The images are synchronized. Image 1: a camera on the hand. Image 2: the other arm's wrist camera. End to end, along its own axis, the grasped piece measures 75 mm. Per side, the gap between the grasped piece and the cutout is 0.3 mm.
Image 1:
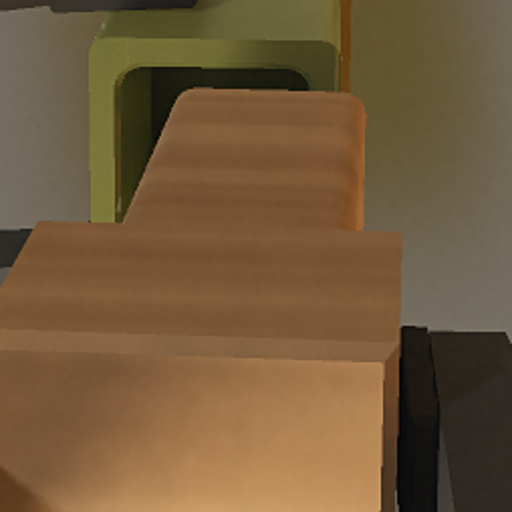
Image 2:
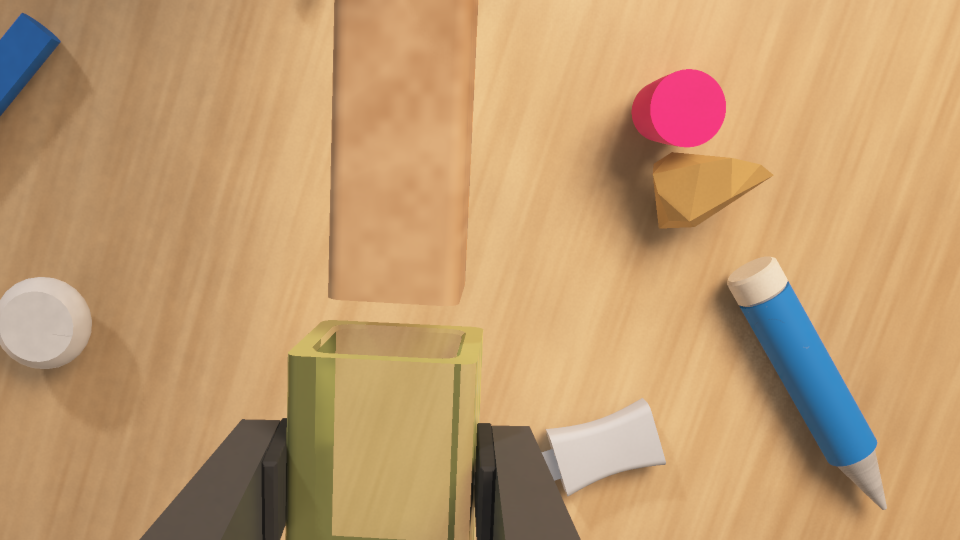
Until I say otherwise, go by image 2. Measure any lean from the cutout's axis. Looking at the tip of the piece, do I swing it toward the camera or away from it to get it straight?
Toward
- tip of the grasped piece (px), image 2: (399, 289)
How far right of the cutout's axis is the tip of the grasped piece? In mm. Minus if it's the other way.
0.8
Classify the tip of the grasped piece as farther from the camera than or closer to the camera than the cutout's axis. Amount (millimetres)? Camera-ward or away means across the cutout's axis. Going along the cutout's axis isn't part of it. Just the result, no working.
6.0 mm farther
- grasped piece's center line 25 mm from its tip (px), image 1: (248, 268)
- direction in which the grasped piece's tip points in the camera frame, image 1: [0.06, -0.23, 0.97]
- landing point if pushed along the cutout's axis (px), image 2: (398, 332)
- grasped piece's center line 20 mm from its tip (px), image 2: (404, 162)
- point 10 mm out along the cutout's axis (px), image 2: (394, 275)
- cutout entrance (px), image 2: (392, 340)
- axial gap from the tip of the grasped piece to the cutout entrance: 6.8 mm
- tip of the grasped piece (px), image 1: (268, 182)
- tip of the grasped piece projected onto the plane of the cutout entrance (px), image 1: (270, 162)
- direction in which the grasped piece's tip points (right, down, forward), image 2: [-0.05, 0.98, 0.18]
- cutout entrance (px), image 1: (214, 160)
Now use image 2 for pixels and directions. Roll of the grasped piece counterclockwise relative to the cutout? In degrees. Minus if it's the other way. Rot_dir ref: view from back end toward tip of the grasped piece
0.0
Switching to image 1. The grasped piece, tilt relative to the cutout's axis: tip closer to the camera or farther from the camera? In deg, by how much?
0.9° closer
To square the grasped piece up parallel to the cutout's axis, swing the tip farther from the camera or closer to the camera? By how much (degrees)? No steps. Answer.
0.9° farther
